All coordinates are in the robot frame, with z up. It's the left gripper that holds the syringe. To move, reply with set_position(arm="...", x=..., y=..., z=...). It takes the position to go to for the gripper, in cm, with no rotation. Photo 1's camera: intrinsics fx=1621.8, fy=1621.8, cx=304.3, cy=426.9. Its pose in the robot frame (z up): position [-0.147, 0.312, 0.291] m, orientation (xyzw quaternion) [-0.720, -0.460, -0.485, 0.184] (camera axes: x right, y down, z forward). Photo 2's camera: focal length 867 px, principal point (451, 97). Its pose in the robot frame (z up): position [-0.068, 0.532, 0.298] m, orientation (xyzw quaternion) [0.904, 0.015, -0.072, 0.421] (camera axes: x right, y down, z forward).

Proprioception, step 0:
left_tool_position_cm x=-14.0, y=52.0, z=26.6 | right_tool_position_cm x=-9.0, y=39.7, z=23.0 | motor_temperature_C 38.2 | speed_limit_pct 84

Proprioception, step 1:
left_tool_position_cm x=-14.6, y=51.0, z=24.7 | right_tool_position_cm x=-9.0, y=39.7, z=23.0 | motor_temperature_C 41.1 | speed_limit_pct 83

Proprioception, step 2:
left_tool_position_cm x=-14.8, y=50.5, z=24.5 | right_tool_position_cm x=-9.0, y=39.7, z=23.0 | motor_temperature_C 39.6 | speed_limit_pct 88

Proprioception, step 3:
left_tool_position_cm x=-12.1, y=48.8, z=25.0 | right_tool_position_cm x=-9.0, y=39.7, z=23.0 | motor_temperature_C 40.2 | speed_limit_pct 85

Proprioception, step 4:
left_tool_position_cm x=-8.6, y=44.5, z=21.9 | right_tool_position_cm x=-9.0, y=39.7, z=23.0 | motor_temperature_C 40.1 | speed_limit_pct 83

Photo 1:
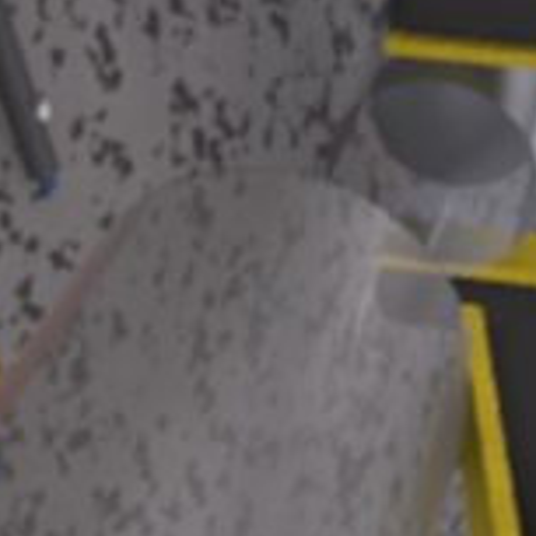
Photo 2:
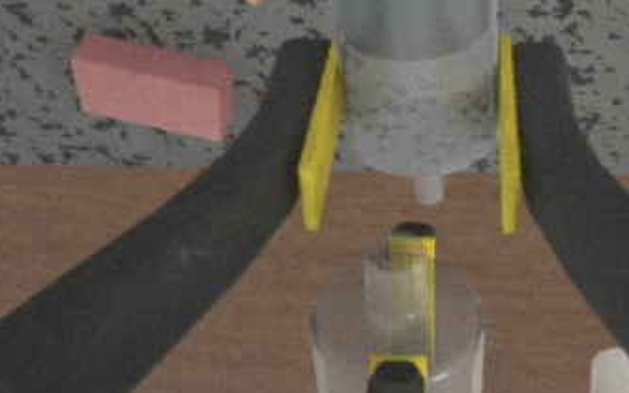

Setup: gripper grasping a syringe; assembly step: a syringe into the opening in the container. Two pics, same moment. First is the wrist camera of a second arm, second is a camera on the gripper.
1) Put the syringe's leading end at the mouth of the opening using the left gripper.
set_position(arm="left", x=-9.3, y=42.9, z=21.9)
